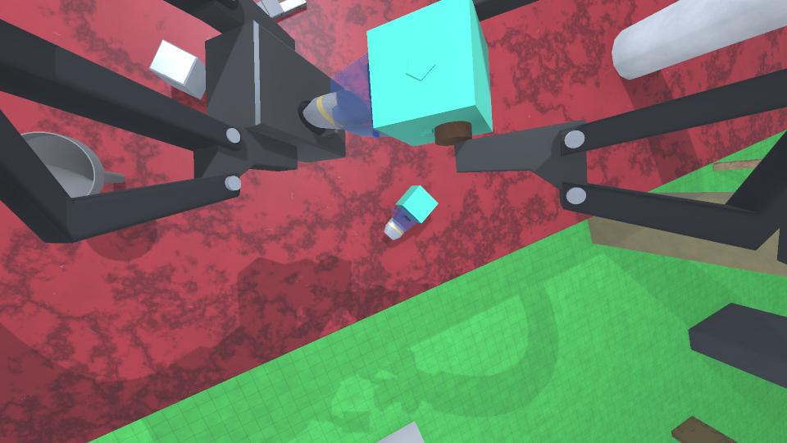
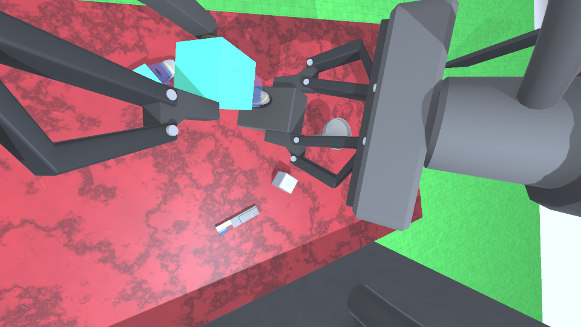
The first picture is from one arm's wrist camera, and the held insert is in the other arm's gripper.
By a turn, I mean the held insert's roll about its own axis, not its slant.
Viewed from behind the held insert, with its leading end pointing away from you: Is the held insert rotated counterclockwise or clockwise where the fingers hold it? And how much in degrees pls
9° clockwise
